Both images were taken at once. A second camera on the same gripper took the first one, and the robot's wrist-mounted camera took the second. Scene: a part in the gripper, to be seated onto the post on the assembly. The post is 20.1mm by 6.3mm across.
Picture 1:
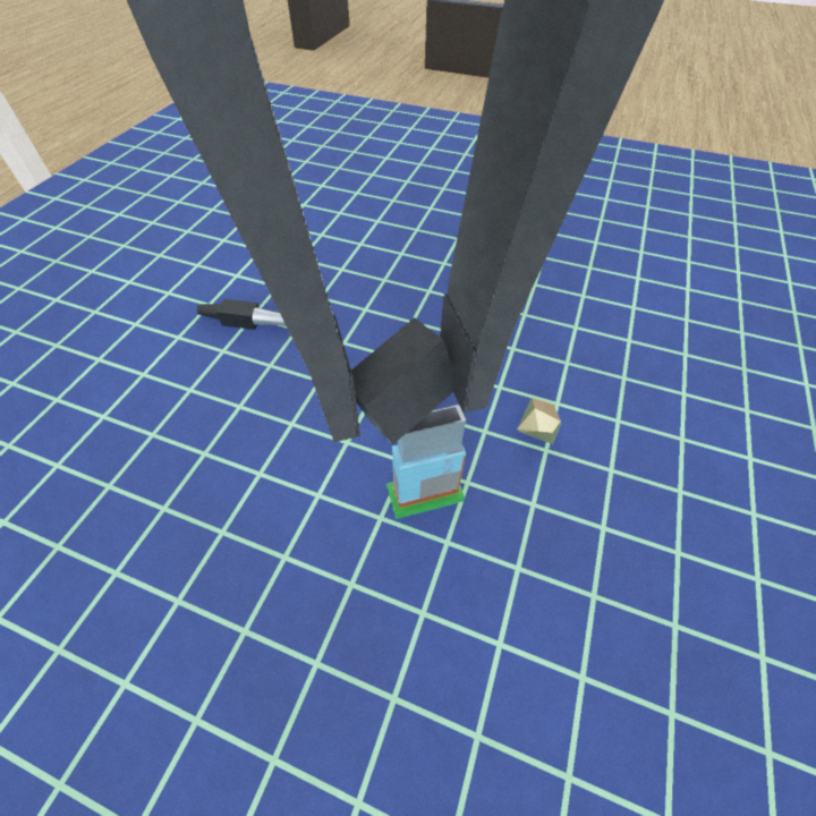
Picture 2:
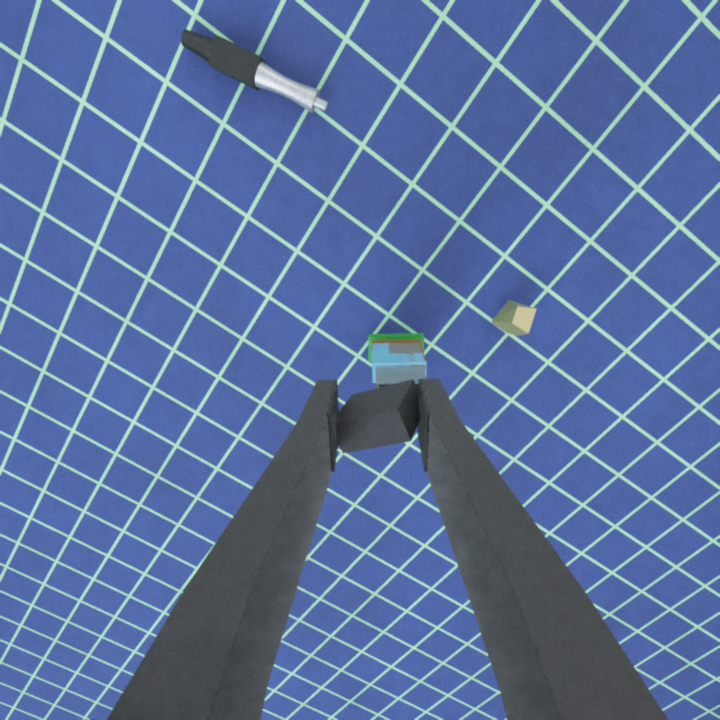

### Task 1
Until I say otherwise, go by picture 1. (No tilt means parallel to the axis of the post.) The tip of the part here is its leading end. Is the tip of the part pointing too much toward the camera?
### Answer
No

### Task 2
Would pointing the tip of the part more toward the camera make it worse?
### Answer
No

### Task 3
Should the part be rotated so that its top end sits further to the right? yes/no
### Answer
yes

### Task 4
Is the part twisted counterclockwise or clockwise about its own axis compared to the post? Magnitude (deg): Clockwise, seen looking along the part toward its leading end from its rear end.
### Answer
Counterclockwise, 22 deg

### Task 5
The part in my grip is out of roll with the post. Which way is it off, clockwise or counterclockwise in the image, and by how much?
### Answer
Counterclockwise, by 22°.

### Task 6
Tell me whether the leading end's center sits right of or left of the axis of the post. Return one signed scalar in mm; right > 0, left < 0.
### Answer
-5.5

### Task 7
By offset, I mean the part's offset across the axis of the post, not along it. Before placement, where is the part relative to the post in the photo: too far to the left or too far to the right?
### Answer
It's too far to the left.

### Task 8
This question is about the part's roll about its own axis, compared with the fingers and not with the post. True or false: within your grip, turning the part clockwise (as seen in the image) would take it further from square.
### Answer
False

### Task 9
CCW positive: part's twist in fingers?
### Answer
+22°

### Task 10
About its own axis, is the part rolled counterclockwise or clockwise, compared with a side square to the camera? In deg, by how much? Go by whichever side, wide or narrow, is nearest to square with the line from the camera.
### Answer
Counterclockwise, 16 deg

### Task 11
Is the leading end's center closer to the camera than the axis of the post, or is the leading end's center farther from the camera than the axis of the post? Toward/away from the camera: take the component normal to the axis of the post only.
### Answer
Closer

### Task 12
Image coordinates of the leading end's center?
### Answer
(414, 404)

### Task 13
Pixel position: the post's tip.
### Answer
(431, 419)

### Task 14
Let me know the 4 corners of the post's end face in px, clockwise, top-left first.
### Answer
(397, 418), (459, 404), (465, 420), (402, 435)

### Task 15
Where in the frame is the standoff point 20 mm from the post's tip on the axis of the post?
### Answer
(435, 376)

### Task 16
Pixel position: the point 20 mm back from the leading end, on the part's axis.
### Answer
(393, 365)

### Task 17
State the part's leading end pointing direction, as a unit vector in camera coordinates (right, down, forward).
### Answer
[0.28, 0.49, 0.83]

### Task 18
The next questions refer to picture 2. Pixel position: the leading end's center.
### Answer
(387, 400)

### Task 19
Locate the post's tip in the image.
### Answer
(401, 390)

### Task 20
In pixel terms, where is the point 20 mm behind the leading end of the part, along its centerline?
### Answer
(371, 428)

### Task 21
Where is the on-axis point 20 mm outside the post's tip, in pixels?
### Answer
(405, 416)

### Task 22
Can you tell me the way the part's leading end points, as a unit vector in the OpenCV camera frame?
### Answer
[0.34, -0.39, 0.85]

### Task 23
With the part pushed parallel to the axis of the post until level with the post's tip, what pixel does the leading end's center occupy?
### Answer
(387, 389)

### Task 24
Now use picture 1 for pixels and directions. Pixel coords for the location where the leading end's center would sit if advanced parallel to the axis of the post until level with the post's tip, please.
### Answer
(413, 422)

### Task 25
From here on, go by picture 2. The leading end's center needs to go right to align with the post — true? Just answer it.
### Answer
Yes

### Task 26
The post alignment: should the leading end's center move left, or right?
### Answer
Right
